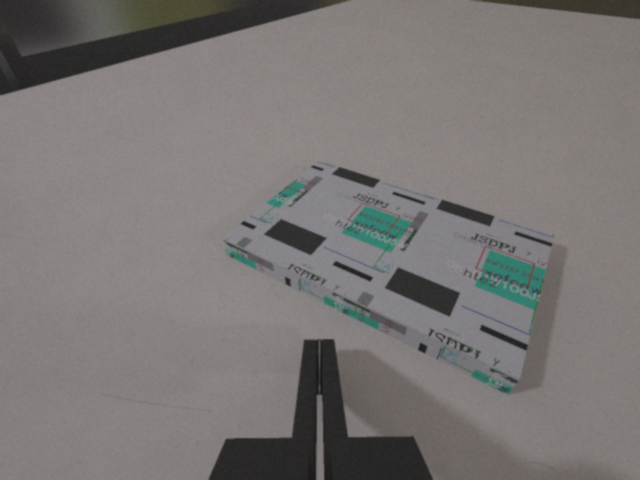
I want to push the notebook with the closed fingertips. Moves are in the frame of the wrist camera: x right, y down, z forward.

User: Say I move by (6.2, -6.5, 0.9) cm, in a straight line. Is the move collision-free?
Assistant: Yes.

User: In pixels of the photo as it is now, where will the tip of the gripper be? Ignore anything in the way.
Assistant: (472, 190)

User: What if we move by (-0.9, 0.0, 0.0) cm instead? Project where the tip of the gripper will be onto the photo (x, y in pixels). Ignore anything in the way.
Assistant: (294, 357)

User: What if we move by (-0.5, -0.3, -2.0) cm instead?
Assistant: (304, 366)

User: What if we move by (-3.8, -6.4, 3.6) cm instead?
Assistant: (239, 198)

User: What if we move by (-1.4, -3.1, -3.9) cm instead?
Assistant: (268, 289)

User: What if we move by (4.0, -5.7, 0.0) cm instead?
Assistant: (425, 207)
